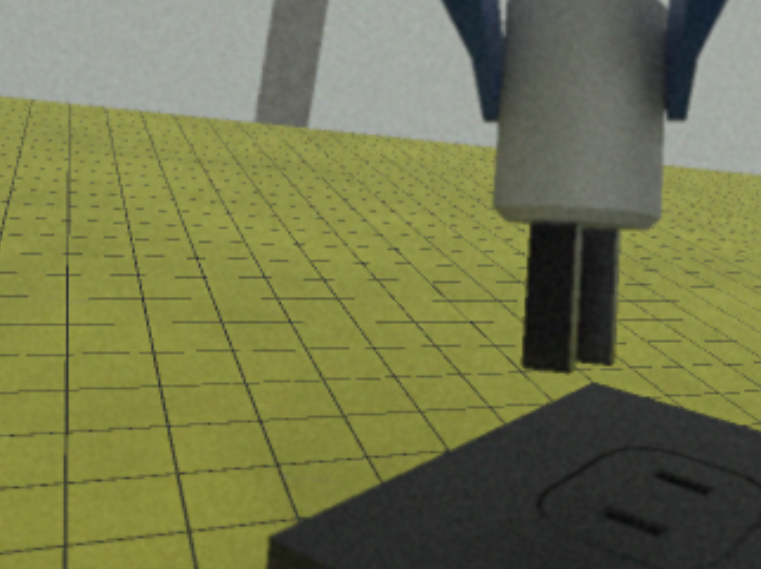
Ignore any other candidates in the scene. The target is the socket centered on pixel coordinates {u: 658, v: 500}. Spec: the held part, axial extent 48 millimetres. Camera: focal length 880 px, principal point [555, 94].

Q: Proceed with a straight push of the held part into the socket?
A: Not yet. Swing the held part's rear end 3° right and 12° toward the camera, pivoting on its tip. Roll it 6° clockwise, as seen from its rear end. Move the held part 11.7 mm right and 6.5 mm toward the camera. Then push it straight in.
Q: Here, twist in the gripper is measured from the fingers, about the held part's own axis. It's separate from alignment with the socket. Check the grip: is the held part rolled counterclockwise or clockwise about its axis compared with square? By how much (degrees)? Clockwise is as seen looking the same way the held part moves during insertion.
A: clockwise, 24°
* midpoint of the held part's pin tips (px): [570, 367]
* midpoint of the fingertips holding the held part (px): [584, 101]
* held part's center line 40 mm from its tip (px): [585, 53]
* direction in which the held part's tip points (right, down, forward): [-0.05, 0.98, -0.19]
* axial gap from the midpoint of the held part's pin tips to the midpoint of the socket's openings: 12.0 mm
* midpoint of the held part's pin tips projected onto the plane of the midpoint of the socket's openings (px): [562, 463]
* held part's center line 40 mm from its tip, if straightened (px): [597, 44]
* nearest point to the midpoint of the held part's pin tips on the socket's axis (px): [667, 396]
